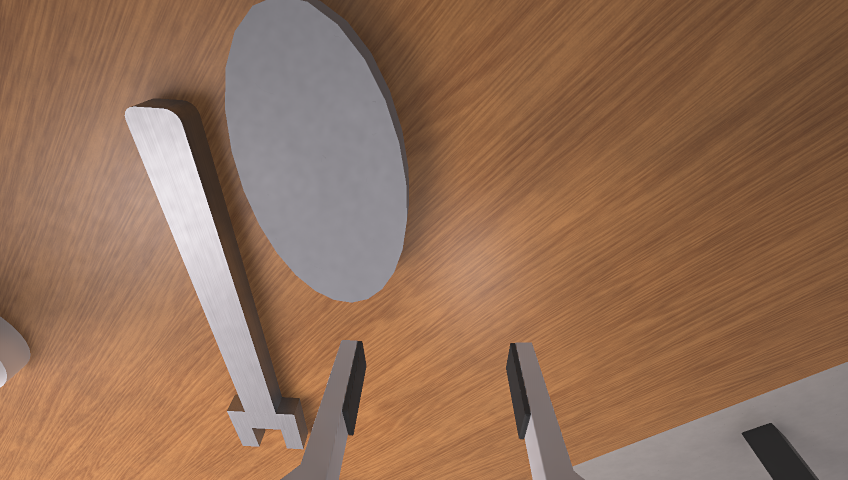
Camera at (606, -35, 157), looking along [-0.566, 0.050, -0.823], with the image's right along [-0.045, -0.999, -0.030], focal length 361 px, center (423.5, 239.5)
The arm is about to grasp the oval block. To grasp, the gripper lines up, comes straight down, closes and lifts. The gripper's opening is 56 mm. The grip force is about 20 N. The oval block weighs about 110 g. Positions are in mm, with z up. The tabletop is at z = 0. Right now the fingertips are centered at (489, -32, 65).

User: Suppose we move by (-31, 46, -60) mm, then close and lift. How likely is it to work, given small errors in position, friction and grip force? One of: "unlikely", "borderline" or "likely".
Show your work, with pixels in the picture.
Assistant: Open fingertips: (310, 303) and (405, 303)
Their height above the table: 5 mm
Way in: clear.
Between the pads: nothing. They close 3 mm to the side of it.
Answer: unlikely
